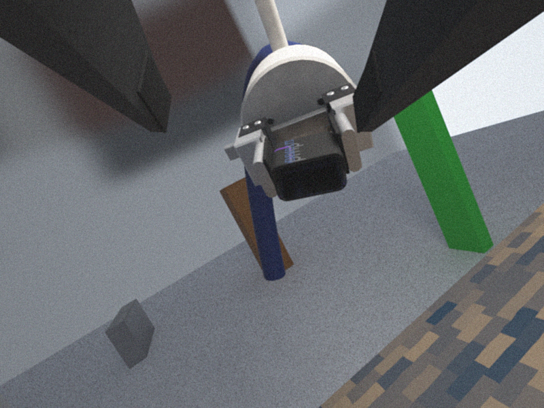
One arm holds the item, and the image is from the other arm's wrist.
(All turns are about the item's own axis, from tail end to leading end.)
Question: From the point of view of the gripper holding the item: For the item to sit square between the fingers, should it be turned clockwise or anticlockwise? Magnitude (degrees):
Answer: 6° clockwise
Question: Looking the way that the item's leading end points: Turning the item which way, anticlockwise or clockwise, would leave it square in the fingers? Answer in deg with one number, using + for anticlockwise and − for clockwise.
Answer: -6
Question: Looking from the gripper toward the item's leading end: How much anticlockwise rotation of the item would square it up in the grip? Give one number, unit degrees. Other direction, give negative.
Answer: -6
